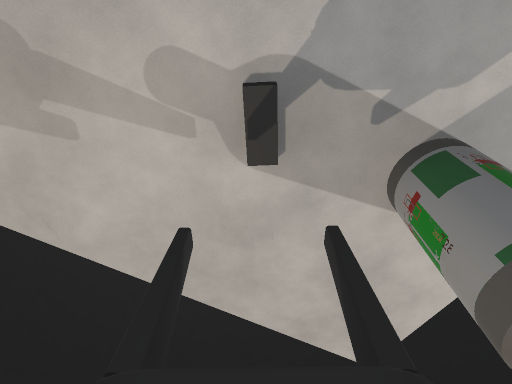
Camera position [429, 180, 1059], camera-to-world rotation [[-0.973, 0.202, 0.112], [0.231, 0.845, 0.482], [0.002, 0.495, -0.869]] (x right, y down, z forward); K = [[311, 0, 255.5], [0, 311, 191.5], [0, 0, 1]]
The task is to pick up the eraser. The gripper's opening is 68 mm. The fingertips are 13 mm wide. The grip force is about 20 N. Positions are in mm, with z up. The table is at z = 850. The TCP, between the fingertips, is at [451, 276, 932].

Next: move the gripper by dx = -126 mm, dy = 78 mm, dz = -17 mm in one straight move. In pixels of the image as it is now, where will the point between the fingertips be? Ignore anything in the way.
[479, 278]

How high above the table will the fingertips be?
65 mm

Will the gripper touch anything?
Yes
